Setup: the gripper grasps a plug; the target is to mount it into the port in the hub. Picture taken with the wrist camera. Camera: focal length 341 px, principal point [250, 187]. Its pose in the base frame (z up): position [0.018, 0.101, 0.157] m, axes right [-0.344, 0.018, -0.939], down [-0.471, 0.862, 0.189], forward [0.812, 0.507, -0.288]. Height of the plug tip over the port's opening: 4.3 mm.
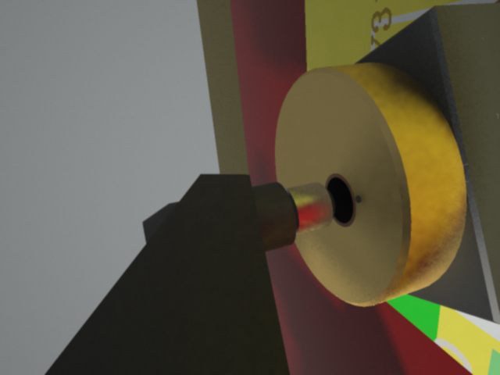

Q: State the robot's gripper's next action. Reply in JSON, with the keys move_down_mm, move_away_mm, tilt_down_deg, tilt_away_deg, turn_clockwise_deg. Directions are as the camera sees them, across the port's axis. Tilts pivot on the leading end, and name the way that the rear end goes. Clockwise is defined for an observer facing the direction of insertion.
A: {"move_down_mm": 0.0, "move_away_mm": 0.0, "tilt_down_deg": 0, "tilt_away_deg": 0, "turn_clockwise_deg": 0}

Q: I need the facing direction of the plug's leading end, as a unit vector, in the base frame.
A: [0.00, 0.00, -1.00]

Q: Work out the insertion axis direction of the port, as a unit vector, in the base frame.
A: [0.00, 0.00, -1.00]

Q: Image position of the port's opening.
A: [339, 200]

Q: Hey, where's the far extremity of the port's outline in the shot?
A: [328, 202]

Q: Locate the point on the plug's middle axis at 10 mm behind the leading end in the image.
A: [294, 210]

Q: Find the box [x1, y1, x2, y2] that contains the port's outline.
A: [326, 177, 353, 223]

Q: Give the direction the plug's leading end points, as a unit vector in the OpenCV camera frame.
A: [0.94, -0.19, 0.29]

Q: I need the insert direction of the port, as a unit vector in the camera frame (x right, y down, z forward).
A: [0.94, -0.19, 0.29]

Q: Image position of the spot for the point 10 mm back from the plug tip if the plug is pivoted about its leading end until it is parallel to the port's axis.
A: [294, 210]

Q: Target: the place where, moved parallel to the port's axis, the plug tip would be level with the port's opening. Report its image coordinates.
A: [339, 200]
